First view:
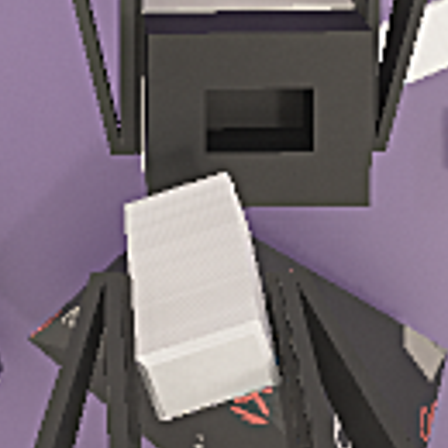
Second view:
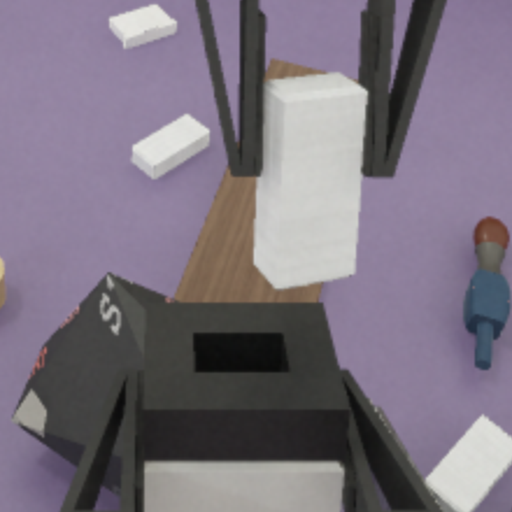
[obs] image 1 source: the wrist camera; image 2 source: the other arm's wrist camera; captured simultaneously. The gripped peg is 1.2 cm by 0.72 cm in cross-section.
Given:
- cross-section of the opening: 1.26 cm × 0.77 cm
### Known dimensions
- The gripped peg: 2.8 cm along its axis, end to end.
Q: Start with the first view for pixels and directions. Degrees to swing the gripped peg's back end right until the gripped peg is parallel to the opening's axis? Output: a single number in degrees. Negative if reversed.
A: 2
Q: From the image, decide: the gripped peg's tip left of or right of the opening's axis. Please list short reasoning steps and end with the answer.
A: Leading end at (185, 212), opening at (259, 120)
Gap along the axis ≈ 7.2 mm
Pushed straight in, it lands at (180, 185)
Its miss has a component of 93.6 px left
Scale that way ≈ 8.6 px/mm
Offset = 93.6 / 8.6 = 10.9 mm
So: left
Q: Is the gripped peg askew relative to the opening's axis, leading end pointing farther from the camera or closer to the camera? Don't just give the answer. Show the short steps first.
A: Leading end at (185, 212)
20 mm back along its center line: (201, 320)
If it were straight, that would be at (203, 302)
The difference has a component of 18.0 px farther from the camera
At about 9.68 px/mm, that's 18.0 / 9.68 = 1.9 mm
Its back end leans asin(1.9 / 20) = 5° that way, so its leading end points closer to the camera
So: closer
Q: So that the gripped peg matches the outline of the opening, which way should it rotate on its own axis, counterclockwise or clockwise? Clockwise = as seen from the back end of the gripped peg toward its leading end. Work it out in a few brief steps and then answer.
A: Across its leading end, its midline runs from (141, 226) to (230, 197)
Matched to the opening, that would run from (139, 212) to (232, 211)
So it's rolled about 19° counterclockwise
So: clockwise
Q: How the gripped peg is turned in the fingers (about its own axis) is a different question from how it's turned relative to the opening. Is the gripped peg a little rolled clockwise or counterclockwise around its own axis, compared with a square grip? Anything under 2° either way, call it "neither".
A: counterclockwise
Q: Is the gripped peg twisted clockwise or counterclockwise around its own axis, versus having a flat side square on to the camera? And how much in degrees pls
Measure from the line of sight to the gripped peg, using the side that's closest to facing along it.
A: counterclockwise, 11°
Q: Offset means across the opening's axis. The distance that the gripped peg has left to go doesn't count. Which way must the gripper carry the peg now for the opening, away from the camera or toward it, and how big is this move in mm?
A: Toward the camera, 5.1 mm.
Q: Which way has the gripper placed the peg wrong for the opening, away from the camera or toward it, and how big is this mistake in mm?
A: Away from the camera, 5.1 mm.
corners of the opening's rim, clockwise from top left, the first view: (205, 89), (314, 88), (313, 152), (205, 153)
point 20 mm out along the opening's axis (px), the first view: (287, 194)
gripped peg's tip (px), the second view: (303, 273)
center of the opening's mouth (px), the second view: (240, 351)
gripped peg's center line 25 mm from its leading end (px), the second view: (312, 106)
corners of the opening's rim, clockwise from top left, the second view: (192, 332), (282, 332), (290, 372), (194, 372)
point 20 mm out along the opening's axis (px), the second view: (245, 226)
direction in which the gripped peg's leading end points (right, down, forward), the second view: [-0.01, 0.96, 0.28]
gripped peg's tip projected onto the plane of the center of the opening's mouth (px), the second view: (300, 314)
